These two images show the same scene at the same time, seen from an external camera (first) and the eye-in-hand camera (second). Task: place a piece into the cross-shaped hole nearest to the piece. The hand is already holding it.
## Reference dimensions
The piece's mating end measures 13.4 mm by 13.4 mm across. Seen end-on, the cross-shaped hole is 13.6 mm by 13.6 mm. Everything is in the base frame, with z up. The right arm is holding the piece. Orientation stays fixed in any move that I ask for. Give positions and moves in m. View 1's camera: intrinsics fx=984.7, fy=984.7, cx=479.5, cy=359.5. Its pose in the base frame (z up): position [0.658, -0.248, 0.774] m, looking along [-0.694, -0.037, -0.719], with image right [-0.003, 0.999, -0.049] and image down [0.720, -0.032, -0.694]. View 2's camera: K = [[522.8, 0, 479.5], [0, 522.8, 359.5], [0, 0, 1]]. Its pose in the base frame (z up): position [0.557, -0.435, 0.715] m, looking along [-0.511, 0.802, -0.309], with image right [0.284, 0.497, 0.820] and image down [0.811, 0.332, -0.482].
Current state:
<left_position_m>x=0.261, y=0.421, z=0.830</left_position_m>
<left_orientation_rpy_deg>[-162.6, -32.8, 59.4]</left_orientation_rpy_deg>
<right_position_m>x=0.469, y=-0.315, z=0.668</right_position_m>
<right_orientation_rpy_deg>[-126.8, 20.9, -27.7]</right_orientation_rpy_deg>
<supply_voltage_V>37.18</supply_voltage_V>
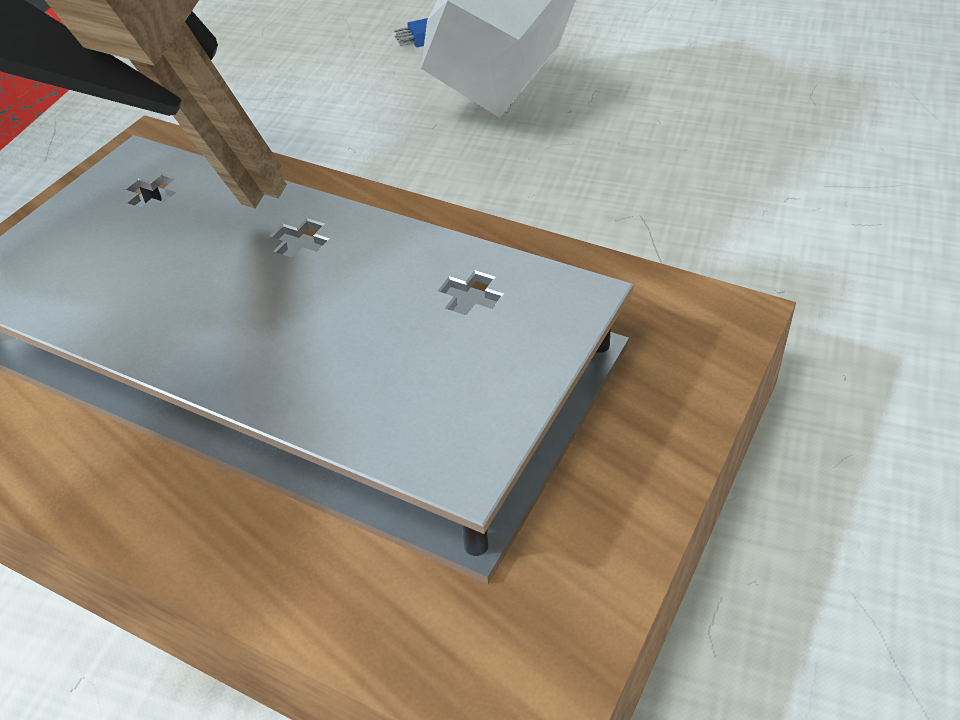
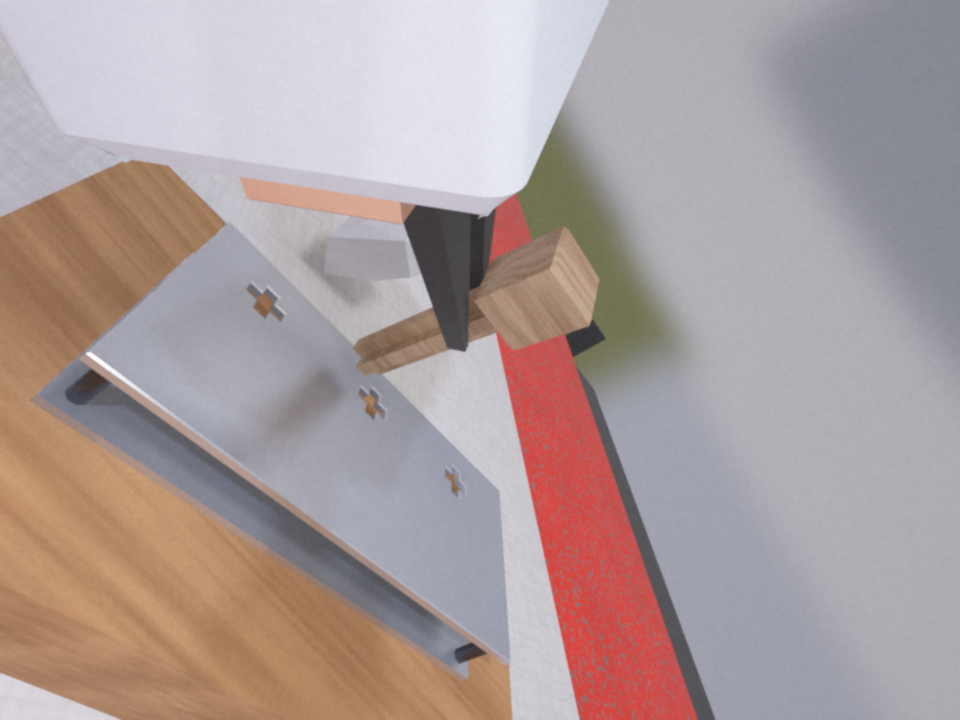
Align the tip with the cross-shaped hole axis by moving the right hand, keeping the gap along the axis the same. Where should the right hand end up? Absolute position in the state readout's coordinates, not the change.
x=0.480, y=-0.306, z=0.668

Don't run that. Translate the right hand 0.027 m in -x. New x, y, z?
x=0.442, y=-0.315, z=0.668
